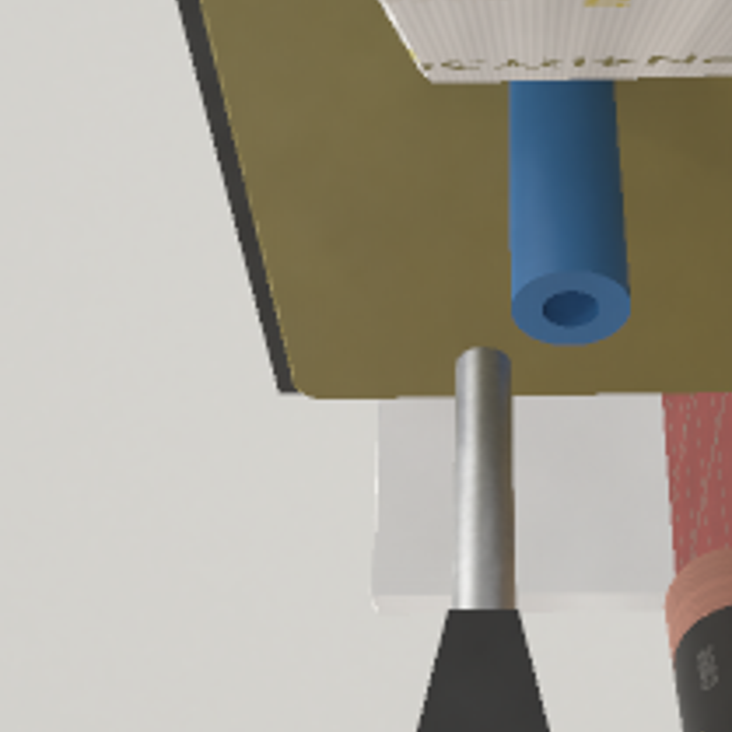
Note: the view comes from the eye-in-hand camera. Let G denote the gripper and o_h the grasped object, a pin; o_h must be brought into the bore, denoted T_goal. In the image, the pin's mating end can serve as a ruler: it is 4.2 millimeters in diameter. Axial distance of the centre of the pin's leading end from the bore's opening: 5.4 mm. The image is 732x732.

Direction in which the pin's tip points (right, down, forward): [0.00, -0.71, 0.70]
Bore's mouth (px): (570, 309)
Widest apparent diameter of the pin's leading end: 55 px
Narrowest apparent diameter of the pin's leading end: 36 px
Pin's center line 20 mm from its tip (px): (484, 598)
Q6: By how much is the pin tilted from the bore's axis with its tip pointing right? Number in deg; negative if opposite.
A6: -0.6
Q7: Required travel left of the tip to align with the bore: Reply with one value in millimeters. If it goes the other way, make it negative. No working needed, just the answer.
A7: -6.7
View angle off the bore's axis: 51.4°
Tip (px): (483, 365)
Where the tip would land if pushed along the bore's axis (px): (484, 309)
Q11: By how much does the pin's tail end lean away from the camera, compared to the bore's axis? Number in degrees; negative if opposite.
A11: -4.5
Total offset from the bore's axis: 6.7 mm
